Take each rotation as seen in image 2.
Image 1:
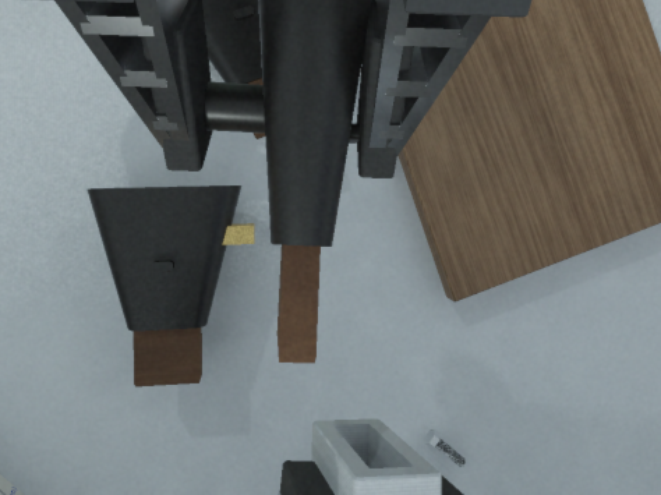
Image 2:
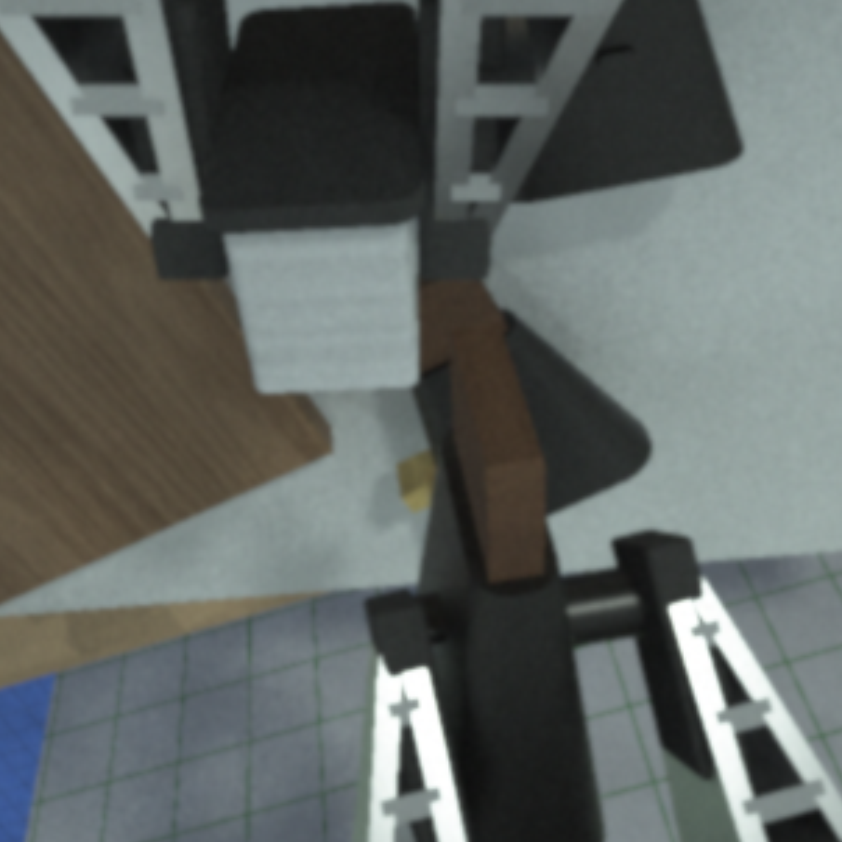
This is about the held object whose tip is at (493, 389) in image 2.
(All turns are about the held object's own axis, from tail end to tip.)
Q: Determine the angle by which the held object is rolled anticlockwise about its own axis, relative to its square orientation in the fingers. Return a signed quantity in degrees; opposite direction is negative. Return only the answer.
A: -5
